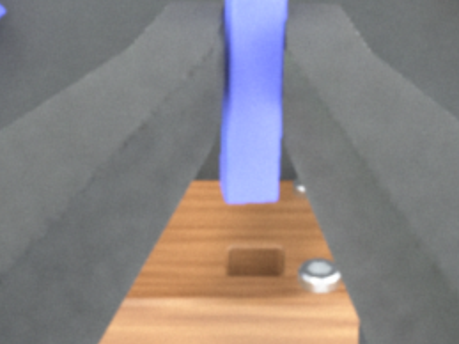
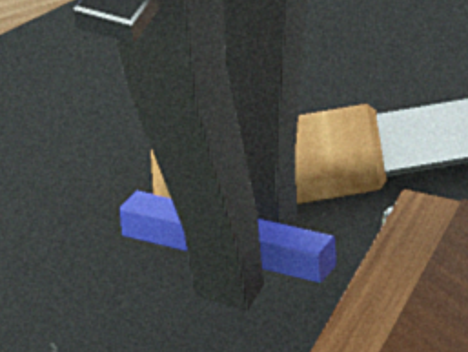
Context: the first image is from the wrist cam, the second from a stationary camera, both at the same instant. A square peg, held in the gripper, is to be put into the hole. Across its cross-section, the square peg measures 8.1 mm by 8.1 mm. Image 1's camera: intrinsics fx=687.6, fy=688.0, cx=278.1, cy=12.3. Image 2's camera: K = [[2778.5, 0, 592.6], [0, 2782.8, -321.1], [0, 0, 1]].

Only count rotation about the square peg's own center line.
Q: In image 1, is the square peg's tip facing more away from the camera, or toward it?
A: away
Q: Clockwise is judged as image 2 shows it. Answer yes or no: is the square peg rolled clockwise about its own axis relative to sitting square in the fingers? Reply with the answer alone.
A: yes
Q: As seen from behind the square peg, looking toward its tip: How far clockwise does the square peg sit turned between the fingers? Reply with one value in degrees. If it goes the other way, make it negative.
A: -11
